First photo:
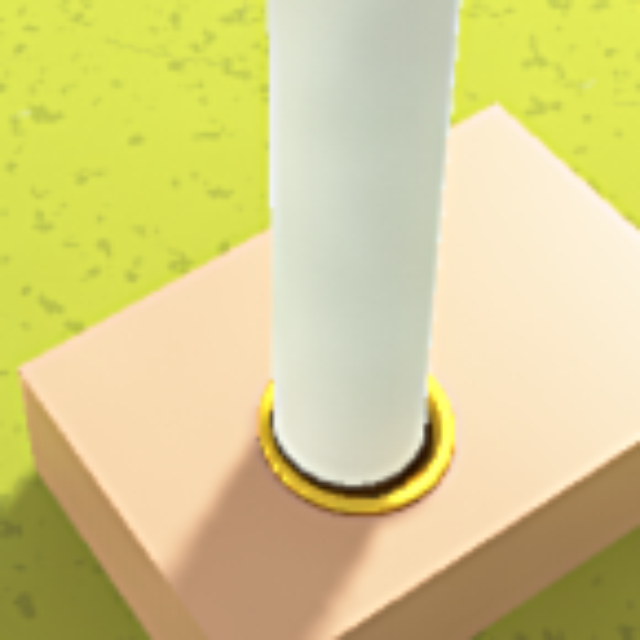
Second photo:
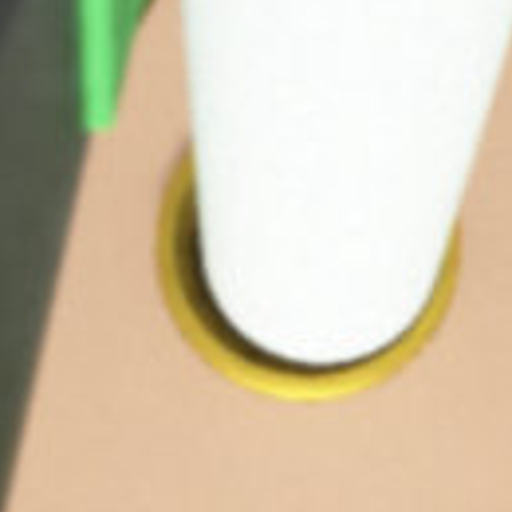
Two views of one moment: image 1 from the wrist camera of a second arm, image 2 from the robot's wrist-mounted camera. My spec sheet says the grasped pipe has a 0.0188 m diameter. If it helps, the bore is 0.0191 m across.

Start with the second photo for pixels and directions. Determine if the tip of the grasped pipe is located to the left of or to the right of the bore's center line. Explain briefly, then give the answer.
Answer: Tip at [321, 240], bore at [308, 240]
Gap along the axis ≈ 0.2 mm
Pushed straight in, it lands at [321, 241]
Its miss has a component of 13.2 px right
Scale that way ≈ 12.57 px/mm
Offset = 13.2 / 12.57 = 1.1 mm
Answer: right
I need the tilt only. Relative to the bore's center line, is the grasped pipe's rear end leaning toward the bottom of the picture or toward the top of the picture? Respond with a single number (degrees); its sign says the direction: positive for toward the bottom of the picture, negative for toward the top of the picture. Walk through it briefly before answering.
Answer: Tip at [321, 240]
50 mm back along its center line: [341, 57]
If it were straight, that would be at [341, 57]
The difference has a component of 0.0 px toward the top of the picture
At about 15.76 px/mm, that's 0.0 / 15.76 = 0.0 mm
Its rear end leans asin(0.0 / 50) = 0° that way
Answer: 0
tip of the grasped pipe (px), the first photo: [348, 417]
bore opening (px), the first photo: [355, 421]
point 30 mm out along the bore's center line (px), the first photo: [361, 275]
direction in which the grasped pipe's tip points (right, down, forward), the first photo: [0.09, 0.74, 0.67]
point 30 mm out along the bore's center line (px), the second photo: [317, 142]
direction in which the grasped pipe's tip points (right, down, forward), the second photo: [-0.04, 0.40, 0.92]
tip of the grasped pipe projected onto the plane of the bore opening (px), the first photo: [348, 418]
